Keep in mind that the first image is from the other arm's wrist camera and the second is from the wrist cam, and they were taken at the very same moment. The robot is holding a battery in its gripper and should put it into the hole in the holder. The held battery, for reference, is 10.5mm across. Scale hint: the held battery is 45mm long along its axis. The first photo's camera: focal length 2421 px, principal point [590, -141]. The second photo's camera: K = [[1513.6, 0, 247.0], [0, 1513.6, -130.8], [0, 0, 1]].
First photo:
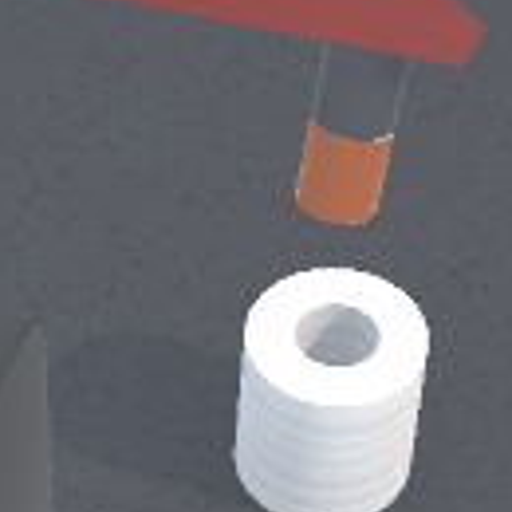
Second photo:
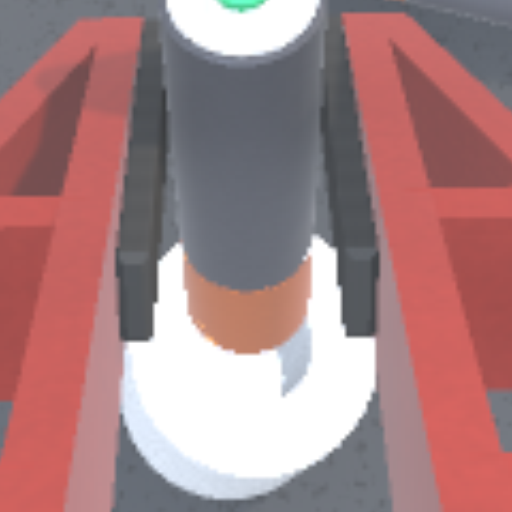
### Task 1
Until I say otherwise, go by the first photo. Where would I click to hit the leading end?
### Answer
[335, 204]
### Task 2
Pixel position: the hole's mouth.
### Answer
[337, 332]
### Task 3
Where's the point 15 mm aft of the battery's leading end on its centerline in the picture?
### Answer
[357, 101]
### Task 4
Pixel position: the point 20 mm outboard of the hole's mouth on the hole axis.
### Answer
[350, 223]
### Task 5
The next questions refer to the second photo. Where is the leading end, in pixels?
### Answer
[247, 295]
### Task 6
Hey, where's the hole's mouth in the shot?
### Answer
[256, 341]
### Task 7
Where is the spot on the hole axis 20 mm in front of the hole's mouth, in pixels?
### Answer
[286, 298]
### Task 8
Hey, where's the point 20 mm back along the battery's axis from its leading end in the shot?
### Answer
[245, 179]
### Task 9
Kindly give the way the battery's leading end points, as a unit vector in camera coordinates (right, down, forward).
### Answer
[0.01, 0.64, 0.77]
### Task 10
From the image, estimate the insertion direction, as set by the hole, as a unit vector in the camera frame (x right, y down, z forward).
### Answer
[-0.12, 0.46, 0.88]
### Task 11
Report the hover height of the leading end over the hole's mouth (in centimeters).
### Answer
2.05
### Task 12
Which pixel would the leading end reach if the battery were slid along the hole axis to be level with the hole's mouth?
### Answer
[221, 339]
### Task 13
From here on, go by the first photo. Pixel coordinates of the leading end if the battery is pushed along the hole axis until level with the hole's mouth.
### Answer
[323, 316]
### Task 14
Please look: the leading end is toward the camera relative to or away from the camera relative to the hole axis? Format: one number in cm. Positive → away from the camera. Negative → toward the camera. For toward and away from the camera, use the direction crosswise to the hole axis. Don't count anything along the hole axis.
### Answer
0.26
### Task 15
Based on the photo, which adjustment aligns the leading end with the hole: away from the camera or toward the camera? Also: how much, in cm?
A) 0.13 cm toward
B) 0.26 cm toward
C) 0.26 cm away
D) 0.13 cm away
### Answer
B
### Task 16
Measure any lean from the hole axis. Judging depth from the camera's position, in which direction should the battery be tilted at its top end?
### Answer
Toward the camera's position
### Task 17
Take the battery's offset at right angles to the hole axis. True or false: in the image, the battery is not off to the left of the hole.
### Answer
False
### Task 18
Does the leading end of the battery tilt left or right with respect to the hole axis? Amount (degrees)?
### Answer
5 degrees left
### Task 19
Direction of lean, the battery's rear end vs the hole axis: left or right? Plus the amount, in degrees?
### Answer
5 degrees right
